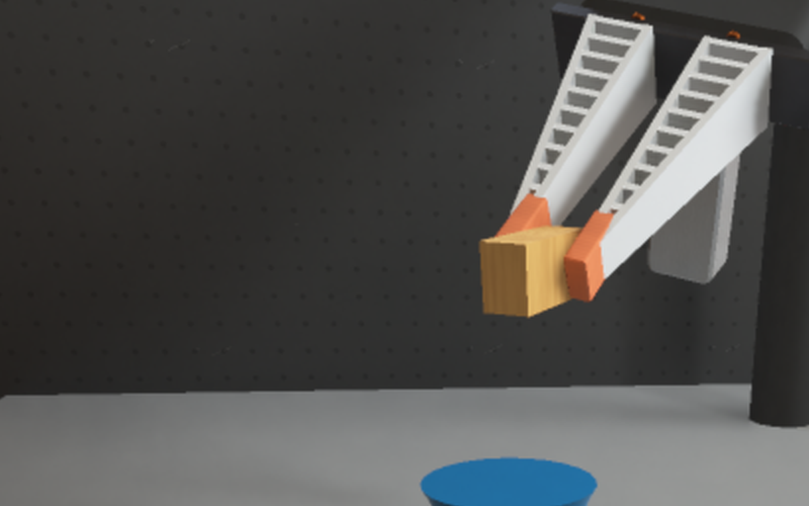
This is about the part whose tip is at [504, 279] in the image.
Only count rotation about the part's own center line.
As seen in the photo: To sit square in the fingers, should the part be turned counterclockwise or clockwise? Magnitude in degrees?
clockwise, 9°
